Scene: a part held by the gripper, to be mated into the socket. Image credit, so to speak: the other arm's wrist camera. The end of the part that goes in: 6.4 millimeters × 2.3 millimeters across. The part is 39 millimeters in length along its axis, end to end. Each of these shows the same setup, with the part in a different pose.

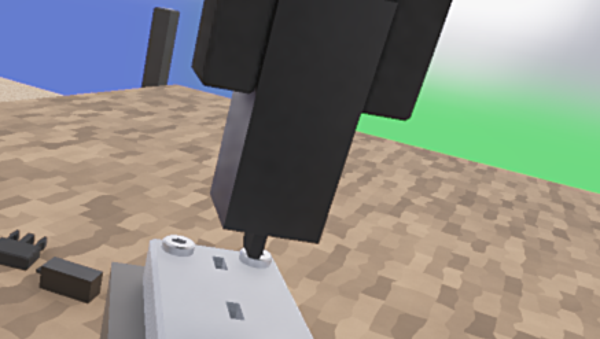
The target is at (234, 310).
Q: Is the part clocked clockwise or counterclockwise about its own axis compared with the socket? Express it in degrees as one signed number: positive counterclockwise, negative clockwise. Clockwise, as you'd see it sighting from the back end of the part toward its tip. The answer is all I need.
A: 0

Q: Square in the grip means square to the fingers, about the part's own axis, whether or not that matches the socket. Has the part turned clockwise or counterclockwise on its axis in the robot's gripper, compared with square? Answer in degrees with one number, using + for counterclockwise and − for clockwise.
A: 0

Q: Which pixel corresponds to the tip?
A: (250, 252)

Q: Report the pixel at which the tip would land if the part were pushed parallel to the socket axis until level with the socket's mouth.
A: (235, 310)

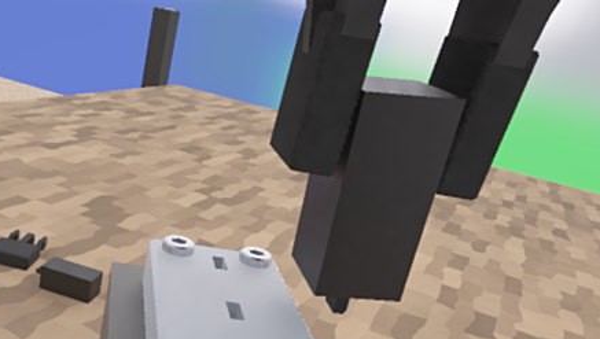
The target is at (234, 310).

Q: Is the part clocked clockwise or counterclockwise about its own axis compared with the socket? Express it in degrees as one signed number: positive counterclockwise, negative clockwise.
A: 0

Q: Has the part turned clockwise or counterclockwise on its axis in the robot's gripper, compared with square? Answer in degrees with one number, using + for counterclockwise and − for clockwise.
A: 0

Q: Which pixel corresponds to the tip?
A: (334, 307)

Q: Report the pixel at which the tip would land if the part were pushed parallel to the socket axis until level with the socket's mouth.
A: (333, 310)

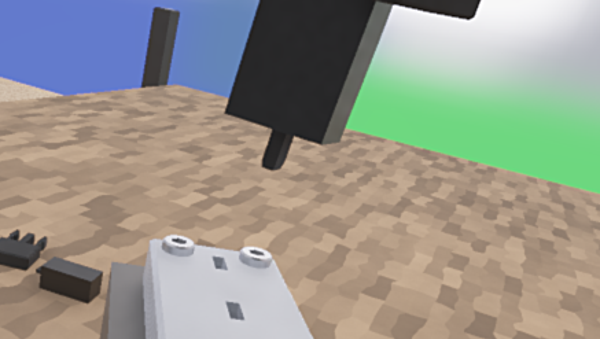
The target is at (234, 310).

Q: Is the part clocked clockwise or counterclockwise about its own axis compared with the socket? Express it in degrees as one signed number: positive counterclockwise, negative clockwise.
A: -27

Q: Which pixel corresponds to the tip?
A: (270, 168)

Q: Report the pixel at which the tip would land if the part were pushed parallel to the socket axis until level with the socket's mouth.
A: (233, 306)

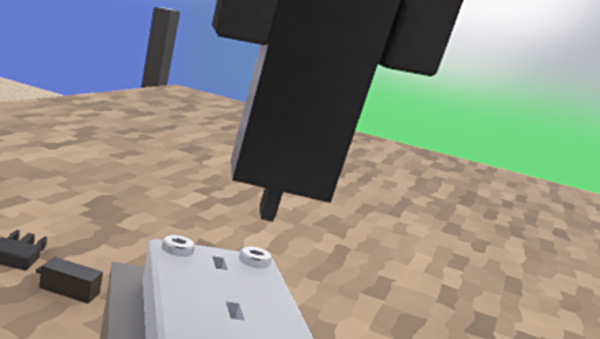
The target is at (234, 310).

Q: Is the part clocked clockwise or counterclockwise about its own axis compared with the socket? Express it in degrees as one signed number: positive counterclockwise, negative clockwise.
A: -8

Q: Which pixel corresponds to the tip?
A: (265, 216)

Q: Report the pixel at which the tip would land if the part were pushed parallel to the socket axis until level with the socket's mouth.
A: (240, 308)

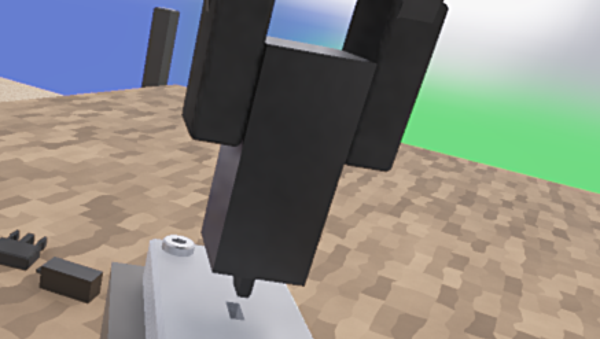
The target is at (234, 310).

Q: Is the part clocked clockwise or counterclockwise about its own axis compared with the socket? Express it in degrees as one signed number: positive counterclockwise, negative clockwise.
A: 0

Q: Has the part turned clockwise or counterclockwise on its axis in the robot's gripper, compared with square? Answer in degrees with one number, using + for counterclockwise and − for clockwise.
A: 0

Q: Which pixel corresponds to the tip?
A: (240, 291)

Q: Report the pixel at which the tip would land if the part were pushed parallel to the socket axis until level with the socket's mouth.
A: (234, 310)

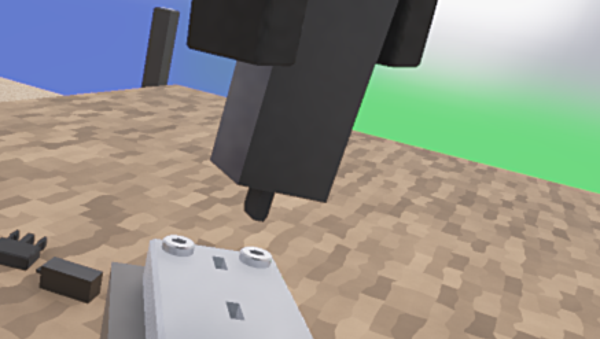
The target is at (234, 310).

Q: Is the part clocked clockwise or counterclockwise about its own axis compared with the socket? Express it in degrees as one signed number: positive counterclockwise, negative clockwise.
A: 7

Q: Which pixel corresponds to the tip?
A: (253, 216)

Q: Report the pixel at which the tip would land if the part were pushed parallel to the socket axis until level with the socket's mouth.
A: (231, 298)

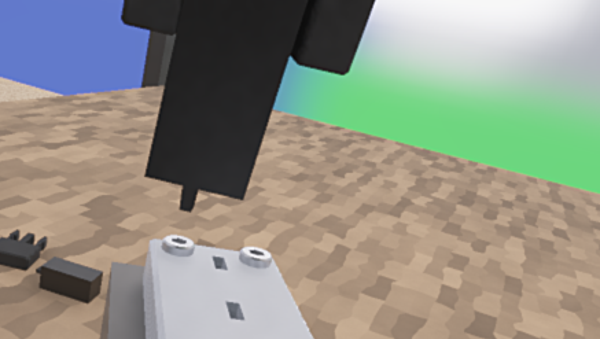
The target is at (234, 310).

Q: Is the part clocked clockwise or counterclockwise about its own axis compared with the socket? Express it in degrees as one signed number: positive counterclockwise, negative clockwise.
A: -6

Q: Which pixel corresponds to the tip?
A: (185, 205)

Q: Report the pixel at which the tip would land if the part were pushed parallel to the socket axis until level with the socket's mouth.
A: (166, 297)

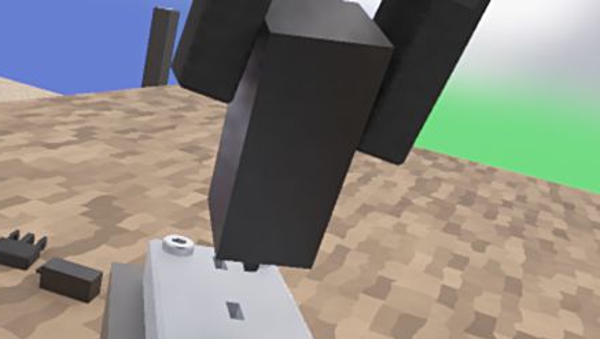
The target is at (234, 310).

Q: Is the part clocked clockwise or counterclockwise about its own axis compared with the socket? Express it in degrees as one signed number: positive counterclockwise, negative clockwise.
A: 0

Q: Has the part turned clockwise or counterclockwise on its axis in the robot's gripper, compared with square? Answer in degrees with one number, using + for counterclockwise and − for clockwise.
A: 3

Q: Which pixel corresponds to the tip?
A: (247, 262)

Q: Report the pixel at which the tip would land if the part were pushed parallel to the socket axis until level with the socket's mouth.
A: (234, 310)
